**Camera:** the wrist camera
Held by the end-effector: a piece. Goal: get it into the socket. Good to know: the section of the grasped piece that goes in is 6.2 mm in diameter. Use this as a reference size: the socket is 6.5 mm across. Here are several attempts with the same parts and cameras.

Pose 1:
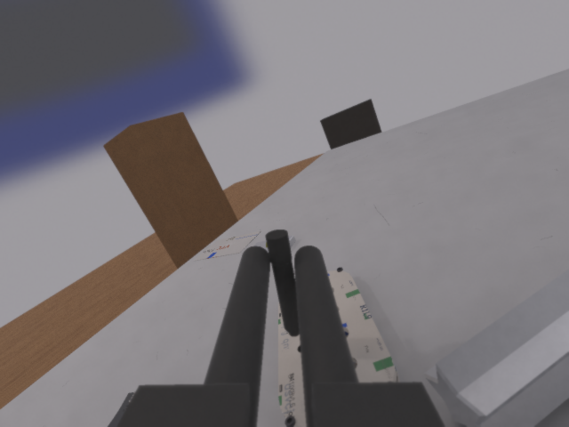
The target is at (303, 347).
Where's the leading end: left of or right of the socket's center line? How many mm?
left, 0.3 mm
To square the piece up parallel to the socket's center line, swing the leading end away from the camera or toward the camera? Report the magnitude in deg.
toward, 7°
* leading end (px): (294, 332)

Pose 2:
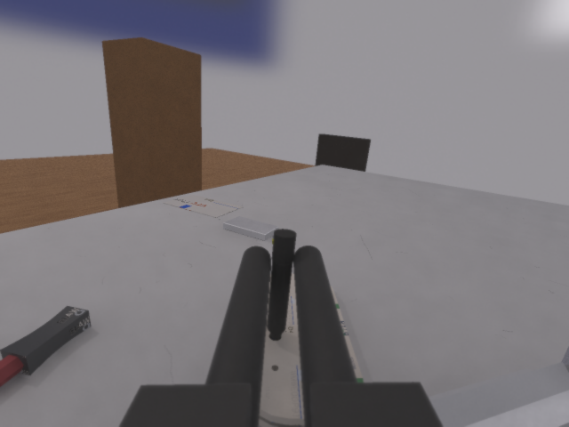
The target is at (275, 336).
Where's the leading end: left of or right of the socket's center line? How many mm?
right, 0.1 mm
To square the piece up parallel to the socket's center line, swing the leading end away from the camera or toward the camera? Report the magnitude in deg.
0°
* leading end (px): (275, 334)

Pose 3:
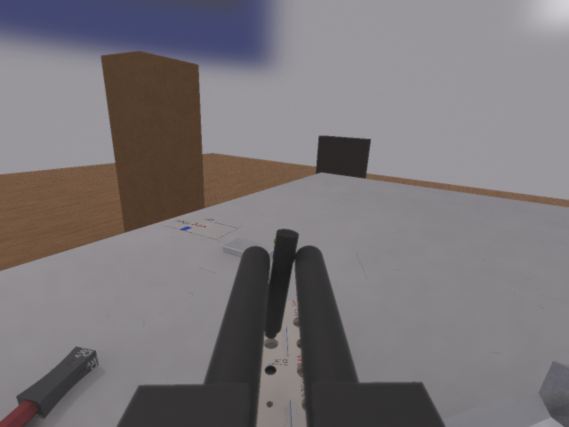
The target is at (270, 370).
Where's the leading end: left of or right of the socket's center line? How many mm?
left, 0.6 mm
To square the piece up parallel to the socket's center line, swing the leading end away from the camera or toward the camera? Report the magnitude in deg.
0°
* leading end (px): (270, 334)

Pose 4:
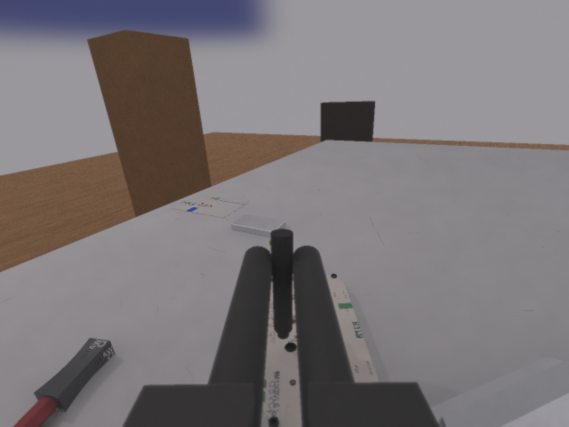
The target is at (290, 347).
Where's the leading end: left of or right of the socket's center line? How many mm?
left, 3.5 mm
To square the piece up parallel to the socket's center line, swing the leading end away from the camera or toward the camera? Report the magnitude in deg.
away, 5°
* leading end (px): (283, 335)

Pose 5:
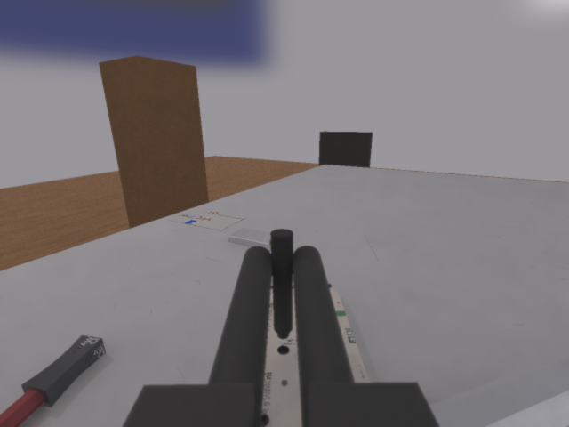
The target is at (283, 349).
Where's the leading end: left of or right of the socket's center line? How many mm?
0.0 mm
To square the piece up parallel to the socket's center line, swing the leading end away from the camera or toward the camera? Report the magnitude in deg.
0°
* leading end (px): (283, 335)

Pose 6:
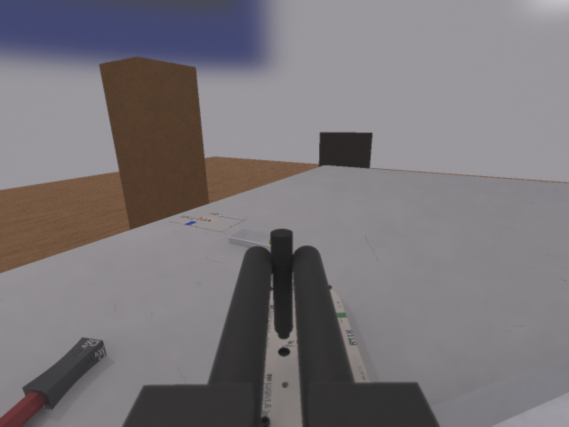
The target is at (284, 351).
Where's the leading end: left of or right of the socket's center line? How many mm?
0.0 mm
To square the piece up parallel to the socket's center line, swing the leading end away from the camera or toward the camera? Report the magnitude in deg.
0°
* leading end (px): (283, 335)

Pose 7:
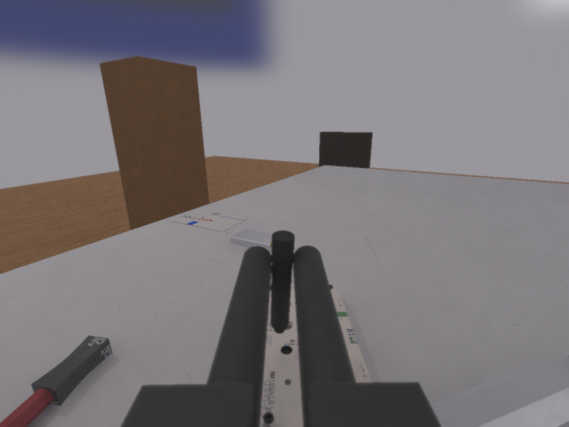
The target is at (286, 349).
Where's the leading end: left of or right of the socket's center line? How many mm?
left, 3.7 mm
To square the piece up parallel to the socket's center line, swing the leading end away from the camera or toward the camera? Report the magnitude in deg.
toward, 7°
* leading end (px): (279, 329)

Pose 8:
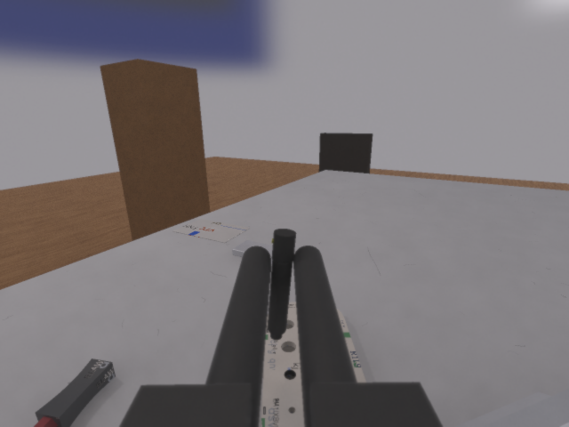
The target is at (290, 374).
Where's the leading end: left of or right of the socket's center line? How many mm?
left, 7.1 mm
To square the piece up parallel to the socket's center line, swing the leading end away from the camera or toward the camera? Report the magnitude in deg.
away, 1°
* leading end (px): (276, 336)
